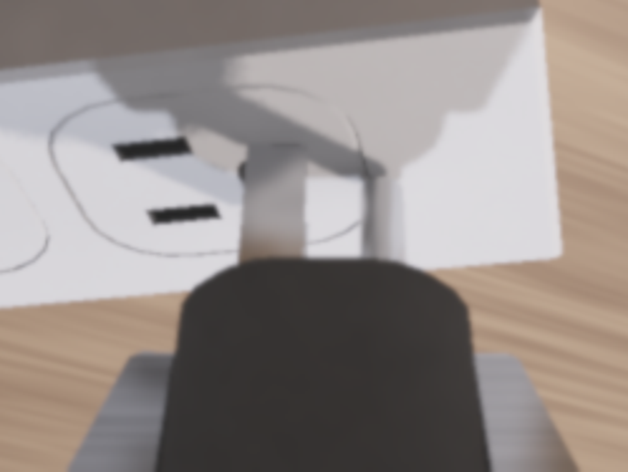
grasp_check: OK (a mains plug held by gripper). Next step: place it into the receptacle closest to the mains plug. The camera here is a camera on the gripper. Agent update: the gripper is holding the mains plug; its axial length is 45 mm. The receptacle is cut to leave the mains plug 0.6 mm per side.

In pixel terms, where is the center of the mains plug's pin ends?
(326, 187)

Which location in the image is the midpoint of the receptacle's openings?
(214, 178)

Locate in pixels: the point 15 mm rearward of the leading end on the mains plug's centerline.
(324, 311)

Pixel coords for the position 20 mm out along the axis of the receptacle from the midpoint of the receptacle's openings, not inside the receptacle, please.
(199, 359)

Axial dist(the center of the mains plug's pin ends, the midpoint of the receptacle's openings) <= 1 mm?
yes

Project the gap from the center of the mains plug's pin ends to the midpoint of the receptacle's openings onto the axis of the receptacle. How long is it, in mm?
1.0 mm

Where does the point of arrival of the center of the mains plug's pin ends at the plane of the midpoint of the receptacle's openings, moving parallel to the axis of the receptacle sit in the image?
(326, 179)

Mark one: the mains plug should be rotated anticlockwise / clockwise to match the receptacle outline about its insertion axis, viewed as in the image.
anticlockwise

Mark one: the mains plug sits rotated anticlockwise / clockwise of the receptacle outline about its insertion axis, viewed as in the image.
clockwise

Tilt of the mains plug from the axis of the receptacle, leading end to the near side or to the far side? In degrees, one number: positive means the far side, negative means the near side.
6.3

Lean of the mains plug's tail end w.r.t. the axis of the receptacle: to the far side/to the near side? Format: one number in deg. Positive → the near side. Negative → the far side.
6.3
